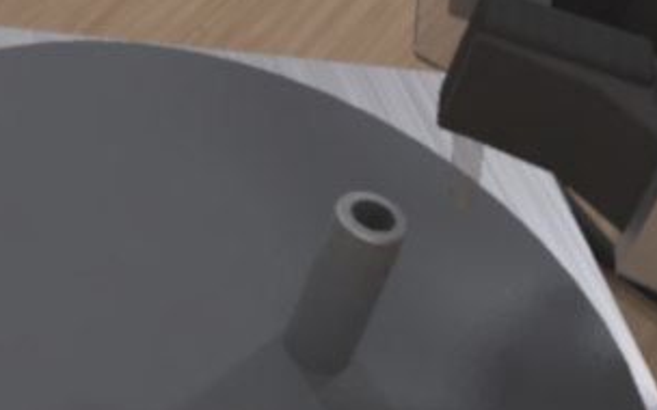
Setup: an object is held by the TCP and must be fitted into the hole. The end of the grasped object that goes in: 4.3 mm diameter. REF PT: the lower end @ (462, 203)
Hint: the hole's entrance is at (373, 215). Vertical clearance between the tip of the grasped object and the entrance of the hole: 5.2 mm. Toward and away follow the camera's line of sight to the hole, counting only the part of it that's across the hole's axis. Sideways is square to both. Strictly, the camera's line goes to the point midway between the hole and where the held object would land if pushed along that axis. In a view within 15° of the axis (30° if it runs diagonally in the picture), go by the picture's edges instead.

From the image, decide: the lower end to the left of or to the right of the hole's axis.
Right
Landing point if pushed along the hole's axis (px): (449, 231)
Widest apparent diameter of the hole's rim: 48 px
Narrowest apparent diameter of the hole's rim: 28 px
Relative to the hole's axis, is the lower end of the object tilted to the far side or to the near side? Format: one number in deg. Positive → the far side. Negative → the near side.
-14
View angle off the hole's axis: 51°
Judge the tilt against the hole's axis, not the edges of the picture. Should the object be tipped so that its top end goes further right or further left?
right
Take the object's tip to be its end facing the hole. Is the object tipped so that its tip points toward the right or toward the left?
Its tip points toward the right.
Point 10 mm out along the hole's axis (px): (396, 161)
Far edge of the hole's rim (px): (379, 203)
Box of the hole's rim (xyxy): [350, 199, 396, 232]
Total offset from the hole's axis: 10.2 mm
